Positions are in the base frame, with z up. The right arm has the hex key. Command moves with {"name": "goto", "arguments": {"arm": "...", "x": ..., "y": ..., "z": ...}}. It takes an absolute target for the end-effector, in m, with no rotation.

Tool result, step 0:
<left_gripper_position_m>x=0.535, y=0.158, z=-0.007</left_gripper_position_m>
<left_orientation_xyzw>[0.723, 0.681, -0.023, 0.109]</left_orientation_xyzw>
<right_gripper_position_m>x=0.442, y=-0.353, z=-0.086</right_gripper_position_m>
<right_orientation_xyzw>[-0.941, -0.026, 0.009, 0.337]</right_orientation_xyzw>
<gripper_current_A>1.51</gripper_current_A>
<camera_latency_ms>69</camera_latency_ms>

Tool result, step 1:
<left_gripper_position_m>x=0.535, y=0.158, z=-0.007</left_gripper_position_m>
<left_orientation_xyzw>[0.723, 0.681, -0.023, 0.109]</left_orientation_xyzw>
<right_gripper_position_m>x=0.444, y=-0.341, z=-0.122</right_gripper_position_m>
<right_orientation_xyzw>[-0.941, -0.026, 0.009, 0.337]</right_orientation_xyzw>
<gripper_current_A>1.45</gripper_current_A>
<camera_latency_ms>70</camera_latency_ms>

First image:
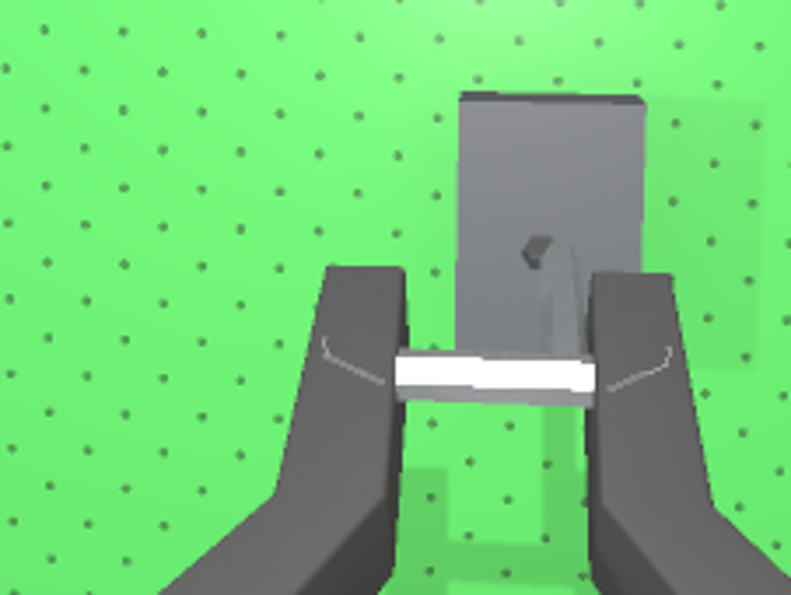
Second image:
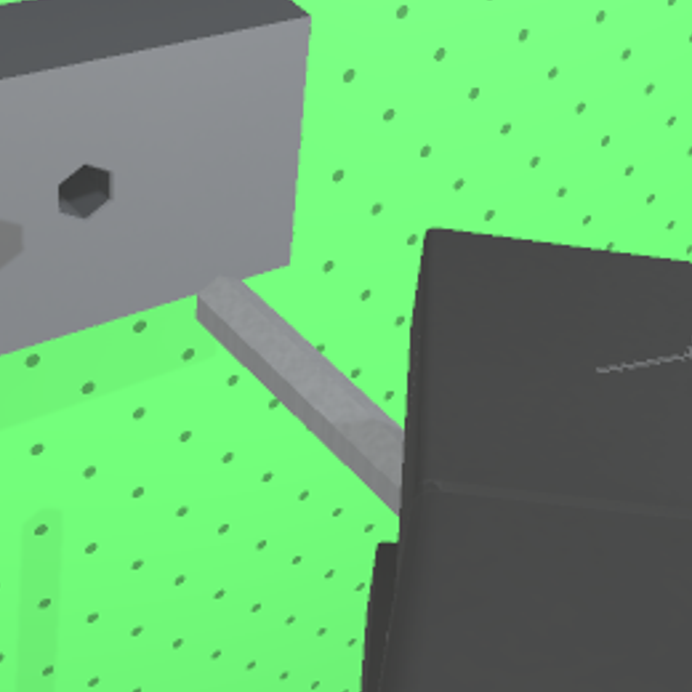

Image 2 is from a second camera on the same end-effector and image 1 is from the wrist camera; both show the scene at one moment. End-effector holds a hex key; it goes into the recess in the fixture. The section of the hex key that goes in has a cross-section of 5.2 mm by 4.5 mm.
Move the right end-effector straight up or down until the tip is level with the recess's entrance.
{"name": "goto", "arguments": {"arm": "right", "x": 0.444, "y": -0.341, "z": -0.138}}
